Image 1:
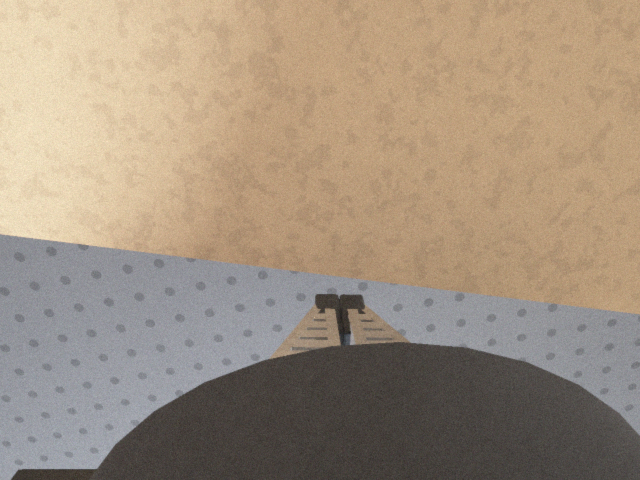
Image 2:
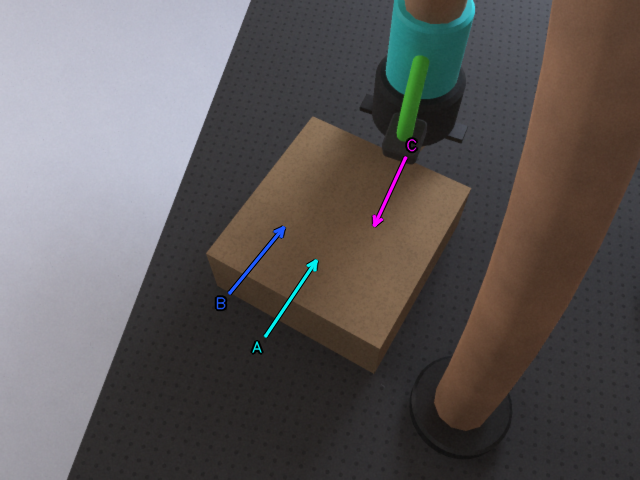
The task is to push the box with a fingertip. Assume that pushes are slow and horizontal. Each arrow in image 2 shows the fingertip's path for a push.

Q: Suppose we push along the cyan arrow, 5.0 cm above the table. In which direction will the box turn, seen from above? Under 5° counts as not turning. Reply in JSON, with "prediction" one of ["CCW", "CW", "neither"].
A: {"prediction": "neither"}
